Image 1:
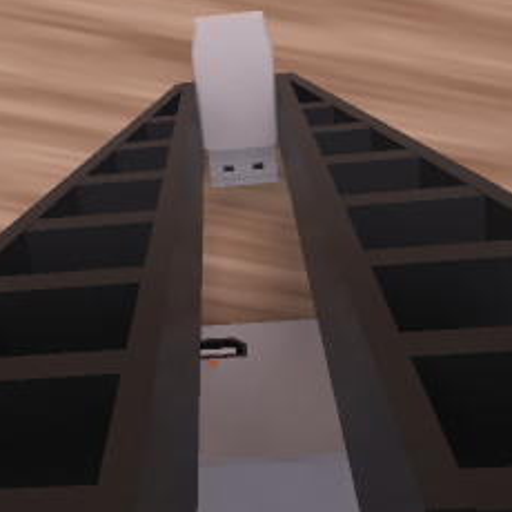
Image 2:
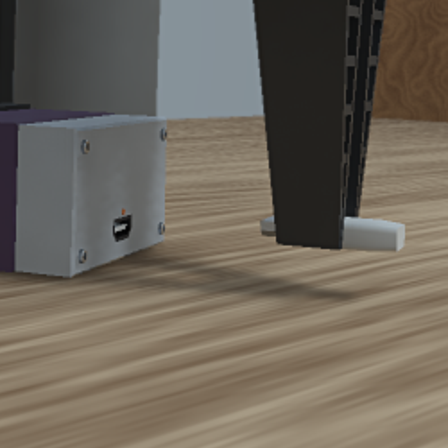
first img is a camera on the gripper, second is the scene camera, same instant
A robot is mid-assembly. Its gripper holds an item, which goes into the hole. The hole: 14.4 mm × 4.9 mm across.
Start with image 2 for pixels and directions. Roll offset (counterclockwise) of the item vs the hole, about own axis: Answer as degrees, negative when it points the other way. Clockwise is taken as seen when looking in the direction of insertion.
0.0
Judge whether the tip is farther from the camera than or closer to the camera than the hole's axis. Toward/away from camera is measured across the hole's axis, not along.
closer
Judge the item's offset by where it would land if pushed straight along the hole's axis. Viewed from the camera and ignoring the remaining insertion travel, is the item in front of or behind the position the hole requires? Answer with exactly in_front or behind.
in_front
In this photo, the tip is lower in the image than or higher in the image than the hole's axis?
higher
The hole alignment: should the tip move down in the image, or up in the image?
down
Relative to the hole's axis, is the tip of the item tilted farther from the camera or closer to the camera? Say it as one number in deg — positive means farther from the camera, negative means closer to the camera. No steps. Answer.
0.0
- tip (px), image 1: x=244, y=181
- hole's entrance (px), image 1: x=212, y=348
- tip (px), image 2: x=266, y=225
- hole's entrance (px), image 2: x=122, y=228
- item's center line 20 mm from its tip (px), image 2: x=338, y=232
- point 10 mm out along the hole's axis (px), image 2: x=153, y=231
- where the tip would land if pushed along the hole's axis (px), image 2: x=109, y=212
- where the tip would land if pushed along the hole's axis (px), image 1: x=262, y=363
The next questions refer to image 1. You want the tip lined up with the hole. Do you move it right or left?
left
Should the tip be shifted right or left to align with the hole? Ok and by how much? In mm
12 mm left
